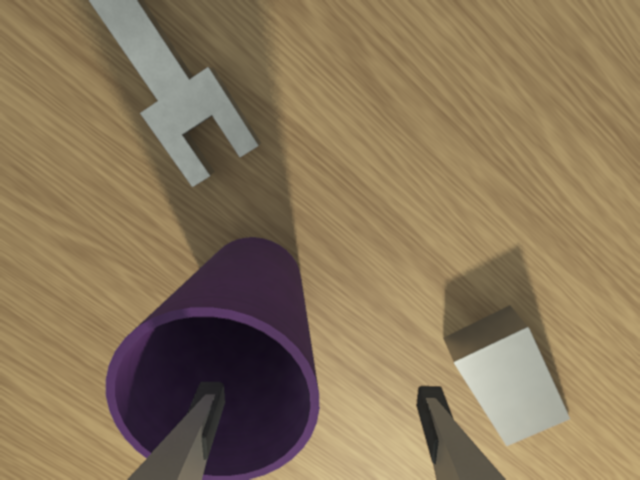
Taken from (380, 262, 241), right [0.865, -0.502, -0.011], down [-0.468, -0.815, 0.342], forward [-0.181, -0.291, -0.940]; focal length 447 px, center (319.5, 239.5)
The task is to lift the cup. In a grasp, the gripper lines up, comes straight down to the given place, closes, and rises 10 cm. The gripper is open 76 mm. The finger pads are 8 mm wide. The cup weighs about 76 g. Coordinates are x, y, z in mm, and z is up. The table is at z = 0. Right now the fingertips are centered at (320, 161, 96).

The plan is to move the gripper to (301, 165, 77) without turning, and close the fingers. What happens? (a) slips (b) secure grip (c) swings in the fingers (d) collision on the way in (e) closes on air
b

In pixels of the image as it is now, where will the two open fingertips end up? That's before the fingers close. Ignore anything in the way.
(193, 375) and (365, 378)

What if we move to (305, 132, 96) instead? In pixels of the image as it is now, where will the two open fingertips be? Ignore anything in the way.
(233, 457) and (414, 460)

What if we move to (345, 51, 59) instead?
(393, 476) and (536, 478)
